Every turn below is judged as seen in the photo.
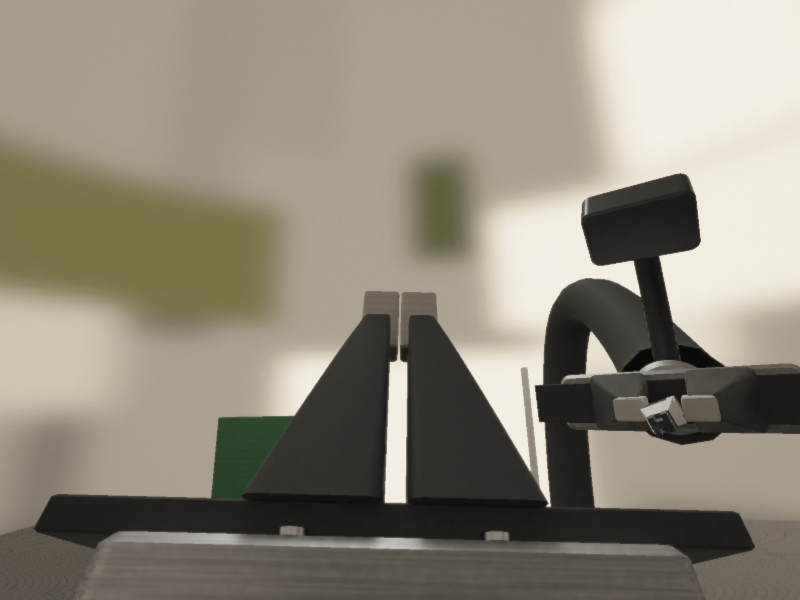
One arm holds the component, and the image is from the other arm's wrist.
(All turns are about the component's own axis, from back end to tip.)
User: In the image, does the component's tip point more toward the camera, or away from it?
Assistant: Toward

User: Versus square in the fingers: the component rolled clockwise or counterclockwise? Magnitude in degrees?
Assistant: 19 deg counterclockwise

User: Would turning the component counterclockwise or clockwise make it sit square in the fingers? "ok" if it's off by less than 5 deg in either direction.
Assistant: Clockwise
